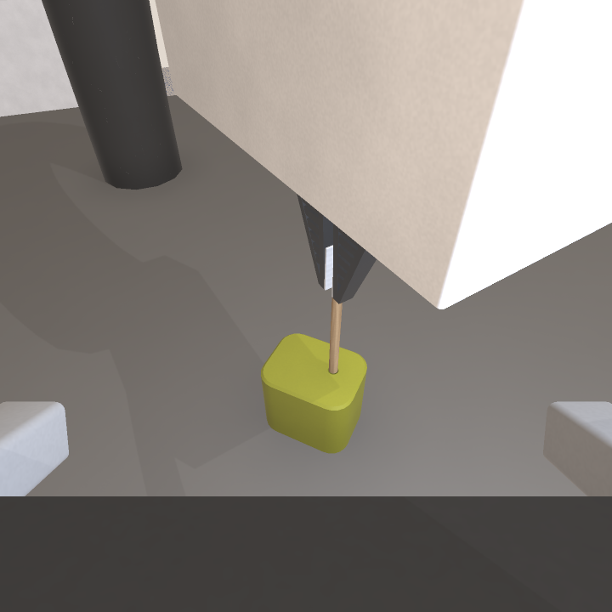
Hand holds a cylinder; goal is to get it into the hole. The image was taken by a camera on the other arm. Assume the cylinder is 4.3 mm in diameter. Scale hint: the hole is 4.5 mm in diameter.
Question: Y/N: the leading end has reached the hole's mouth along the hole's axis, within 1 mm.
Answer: Yes
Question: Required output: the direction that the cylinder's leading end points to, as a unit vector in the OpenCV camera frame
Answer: [0.01, 0.72, 0.69]
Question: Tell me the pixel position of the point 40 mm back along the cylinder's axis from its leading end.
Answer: (336, 309)
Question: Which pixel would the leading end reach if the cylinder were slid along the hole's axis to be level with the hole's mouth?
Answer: (333, 370)
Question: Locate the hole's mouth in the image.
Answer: (333, 370)
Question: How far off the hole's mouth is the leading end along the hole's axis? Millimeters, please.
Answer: 0.2 mm
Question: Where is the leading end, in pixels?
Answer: (333, 369)
